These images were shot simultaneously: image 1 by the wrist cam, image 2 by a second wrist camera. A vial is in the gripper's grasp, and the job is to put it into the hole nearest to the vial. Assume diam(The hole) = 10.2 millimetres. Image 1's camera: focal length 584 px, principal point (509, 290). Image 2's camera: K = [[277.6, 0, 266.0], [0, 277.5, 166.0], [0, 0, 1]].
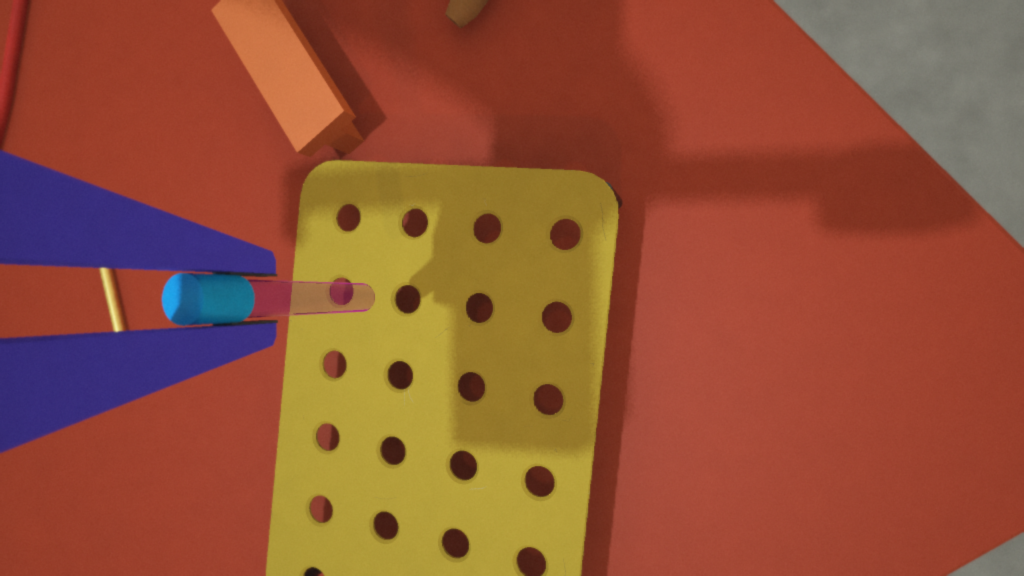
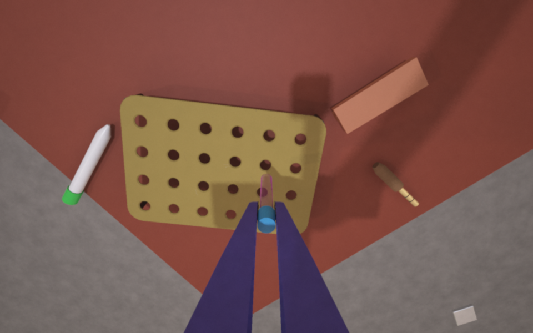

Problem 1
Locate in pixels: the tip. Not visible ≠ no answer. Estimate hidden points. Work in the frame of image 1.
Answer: (363, 297)
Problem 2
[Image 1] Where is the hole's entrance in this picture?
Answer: (406, 299)
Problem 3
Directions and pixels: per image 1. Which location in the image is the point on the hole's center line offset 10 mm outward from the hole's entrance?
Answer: (392, 299)
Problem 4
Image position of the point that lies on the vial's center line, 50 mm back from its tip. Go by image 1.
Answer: (243, 298)
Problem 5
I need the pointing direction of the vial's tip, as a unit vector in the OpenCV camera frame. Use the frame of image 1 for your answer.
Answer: [0.30, 0.01, 0.95]
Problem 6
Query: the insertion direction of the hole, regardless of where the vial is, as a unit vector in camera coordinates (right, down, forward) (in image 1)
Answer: [0.30, 0.01, 0.95]
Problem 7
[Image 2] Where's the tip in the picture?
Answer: (266, 178)
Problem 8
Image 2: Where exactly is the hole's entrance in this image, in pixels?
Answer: (265, 165)
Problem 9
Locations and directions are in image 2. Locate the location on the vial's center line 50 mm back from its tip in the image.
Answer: (266, 210)
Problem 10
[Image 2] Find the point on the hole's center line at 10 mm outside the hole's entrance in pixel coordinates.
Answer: (265, 169)
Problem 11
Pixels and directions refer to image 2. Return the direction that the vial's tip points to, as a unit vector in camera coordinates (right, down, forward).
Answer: [0.00, -0.37, 0.93]
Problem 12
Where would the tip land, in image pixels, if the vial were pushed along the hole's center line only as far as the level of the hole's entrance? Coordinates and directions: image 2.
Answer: (266, 165)
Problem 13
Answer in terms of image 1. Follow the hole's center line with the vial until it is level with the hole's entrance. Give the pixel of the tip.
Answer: (406, 297)
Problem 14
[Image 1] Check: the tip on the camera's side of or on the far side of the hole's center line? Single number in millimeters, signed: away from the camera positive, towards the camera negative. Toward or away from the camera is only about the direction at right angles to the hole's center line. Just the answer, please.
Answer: 0.0
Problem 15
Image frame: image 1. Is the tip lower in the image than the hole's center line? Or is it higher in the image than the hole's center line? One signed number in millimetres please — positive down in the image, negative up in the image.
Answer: -0.8
